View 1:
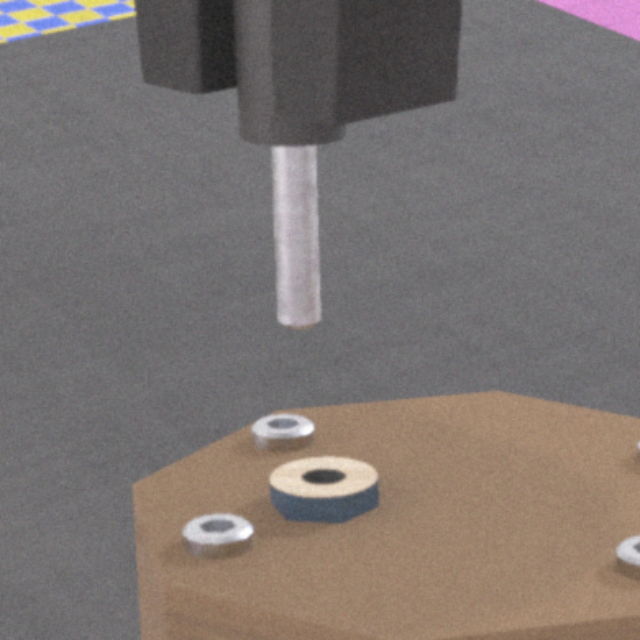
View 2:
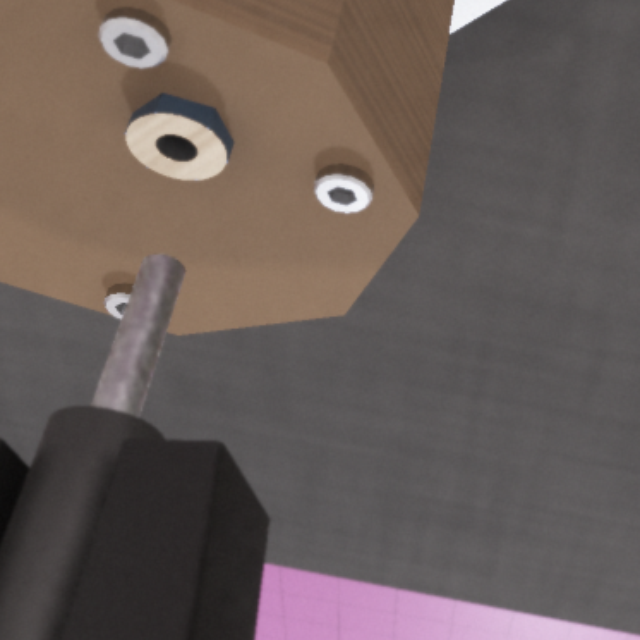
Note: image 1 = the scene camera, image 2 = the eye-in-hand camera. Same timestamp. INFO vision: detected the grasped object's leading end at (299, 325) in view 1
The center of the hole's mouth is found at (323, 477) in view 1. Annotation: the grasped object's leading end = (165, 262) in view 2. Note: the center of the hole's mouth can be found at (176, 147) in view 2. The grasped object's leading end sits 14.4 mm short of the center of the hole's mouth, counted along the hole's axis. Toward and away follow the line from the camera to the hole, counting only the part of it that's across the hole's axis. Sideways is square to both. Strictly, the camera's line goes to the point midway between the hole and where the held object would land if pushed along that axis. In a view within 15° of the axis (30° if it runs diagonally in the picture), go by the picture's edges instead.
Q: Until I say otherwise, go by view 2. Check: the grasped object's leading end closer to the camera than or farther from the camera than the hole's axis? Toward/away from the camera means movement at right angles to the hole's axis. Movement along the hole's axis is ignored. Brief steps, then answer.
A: View 2: leading end at (165, 262), hole at (176, 147)
View 1: leading end at (299, 325), hole at (323, 477)
Let g be the gap along the axis, d the offset away from view 2's camera, and s the offset to the right in view 2
s ≈ 2.4 mm
In view 2 it looks 10.5 mm out along the axis: 0.79 g + 0.62 d - 0.01 s = 10.5
In view 1 it looks -1.9 mm across the axis (right is positive): 0.97 d - 0.23 s = -1.9
Solving: g = 14.4 mm, d = -1.4 mm
Final answer: Closer

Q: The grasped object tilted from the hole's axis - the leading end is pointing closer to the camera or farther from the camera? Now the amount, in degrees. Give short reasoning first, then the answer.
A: Leading end at (165, 262)
30 mm back along its center line: (60, 573)
If it were straight, that would be at (62, 573)
The difference has a component of 0.2 px closer to the camera
At about 4.37 px/mm, that's 0.2 / 4.37 = 0.0 mm
Its rear end leans asin(0.0 / 30) = 0° that way
Final answer: 0 degrees

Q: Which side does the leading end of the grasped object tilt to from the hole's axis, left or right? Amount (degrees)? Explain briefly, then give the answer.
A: Leading end at (165, 262)
30 mm back along its center line: (60, 573)
If it were straight, that would be at (62, 573)
The difference has a component of 1.5 px left
At about 13.69 px/mm, that's 1.5 / 13.69 = 0.1 mm
Its rear end leans asin(0.1 / 30) = 0° that way
Final answer: 0 degrees
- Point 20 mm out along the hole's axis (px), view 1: (318, 272)
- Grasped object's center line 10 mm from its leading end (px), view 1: (295, 220)
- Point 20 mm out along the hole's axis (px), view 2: (119, 311)
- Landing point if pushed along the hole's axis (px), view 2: (203, 148)
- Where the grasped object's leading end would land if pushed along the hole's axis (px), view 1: (303, 469)
